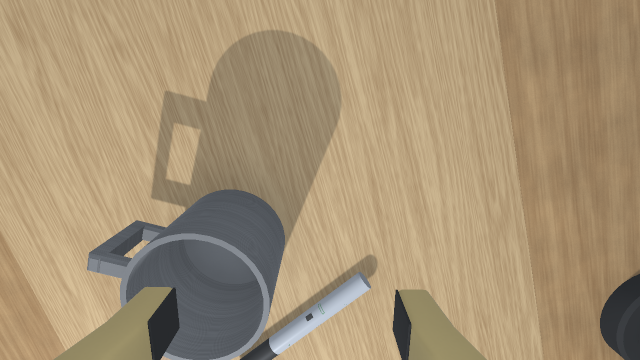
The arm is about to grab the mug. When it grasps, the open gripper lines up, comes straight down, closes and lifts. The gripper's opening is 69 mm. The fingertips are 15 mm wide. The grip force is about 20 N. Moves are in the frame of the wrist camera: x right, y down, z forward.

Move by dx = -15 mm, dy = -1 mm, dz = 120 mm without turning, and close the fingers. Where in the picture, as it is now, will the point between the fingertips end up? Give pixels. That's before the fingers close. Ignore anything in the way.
(281, 238)

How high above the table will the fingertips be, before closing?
48 mm

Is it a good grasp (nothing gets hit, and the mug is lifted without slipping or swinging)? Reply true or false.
true

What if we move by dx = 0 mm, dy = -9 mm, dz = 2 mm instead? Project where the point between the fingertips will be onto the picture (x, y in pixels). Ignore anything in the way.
(286, 278)

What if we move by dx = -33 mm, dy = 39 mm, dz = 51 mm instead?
(227, 350)

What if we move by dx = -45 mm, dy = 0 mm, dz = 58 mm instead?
(206, 264)

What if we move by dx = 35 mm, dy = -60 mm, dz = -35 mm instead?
(432, 91)

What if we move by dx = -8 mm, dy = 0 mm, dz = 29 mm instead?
(274, 281)

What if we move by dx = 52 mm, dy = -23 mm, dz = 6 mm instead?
(442, 234)

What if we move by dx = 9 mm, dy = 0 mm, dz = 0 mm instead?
(313, 308)

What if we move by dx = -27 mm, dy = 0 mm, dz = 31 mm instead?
(226, 280)
